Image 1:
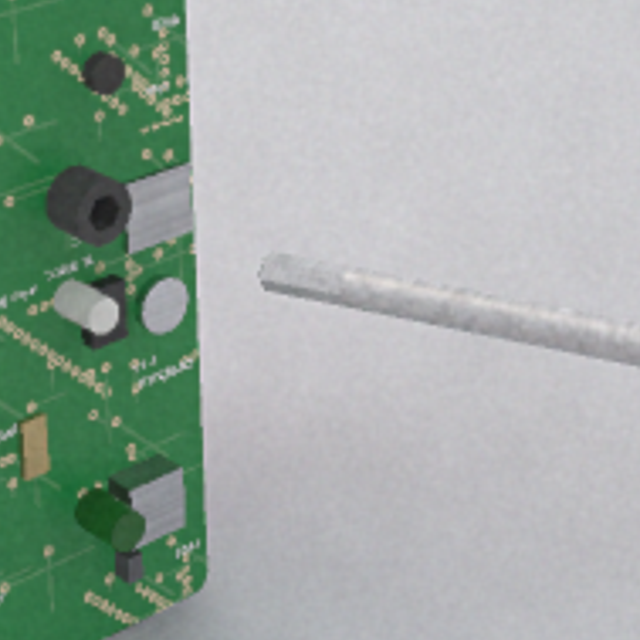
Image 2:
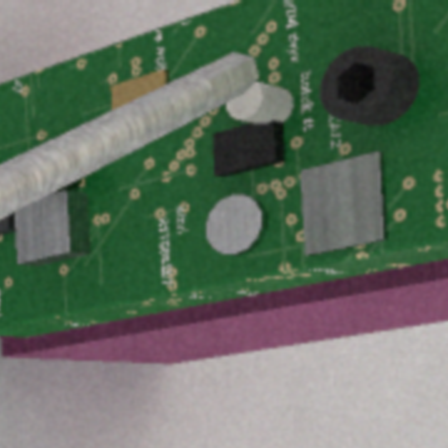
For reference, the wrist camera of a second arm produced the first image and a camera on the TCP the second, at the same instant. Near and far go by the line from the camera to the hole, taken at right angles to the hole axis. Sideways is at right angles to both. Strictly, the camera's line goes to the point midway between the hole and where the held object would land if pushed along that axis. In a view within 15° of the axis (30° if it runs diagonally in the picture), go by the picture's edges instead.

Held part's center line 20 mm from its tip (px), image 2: [142, 121]
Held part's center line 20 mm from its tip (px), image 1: [435, 304]

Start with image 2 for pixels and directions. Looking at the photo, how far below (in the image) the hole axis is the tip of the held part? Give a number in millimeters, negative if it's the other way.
2

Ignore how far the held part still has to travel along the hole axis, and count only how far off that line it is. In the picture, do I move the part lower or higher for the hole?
Move it higher in the picture.
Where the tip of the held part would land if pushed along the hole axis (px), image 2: [362, 102]
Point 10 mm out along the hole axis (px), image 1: [157, 238]
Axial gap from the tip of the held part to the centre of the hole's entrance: 26 mm
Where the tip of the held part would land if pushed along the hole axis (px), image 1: [120, 202]
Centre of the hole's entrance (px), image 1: [104, 213]
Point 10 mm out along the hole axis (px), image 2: [311, 71]

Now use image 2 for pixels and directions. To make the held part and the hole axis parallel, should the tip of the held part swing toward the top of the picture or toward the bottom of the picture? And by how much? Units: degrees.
Down, 18.3 degrees
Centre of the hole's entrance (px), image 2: [355, 83]
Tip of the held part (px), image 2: [239, 72]

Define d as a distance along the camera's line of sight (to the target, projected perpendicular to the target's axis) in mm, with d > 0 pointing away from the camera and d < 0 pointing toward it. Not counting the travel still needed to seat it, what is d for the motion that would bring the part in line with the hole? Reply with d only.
2

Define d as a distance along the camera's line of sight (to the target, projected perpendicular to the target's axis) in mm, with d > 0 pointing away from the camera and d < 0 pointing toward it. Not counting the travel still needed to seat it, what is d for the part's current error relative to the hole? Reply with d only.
-2
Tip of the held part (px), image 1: [266, 270]

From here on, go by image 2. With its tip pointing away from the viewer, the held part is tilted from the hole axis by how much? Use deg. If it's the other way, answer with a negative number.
10.8

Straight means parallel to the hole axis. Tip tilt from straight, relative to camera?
10.8° away from the camera.

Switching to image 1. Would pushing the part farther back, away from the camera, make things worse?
Yes

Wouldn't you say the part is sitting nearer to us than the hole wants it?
No
